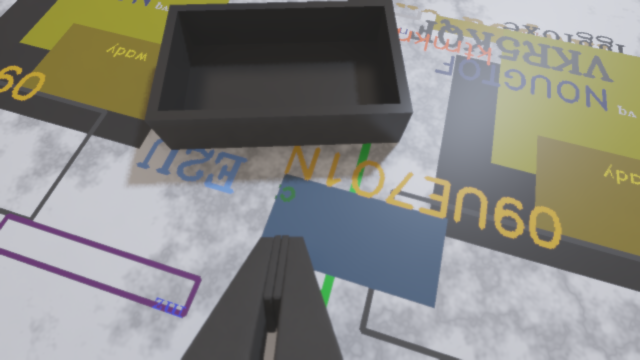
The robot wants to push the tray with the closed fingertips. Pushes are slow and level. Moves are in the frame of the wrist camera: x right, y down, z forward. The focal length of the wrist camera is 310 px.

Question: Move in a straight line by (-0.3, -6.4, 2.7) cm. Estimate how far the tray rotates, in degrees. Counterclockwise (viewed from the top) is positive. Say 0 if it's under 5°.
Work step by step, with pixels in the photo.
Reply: The push goes from (283, 251) to (283, 81).
In the photo, it goes mostly up.
The center of mass is at (284, 78). Projected to the push's height, it's at (283, 70).
The push's line passes through the center of mass.
Pushing up, through the center of mass, slides it with almost no turn.
Answer: 0

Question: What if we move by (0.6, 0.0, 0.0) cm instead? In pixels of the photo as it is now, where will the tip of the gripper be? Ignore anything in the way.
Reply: (300, 251)

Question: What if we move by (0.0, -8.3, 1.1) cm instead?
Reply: (286, 16)

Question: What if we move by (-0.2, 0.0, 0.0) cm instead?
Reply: (276, 251)

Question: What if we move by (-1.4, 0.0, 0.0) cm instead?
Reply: (241, 251)
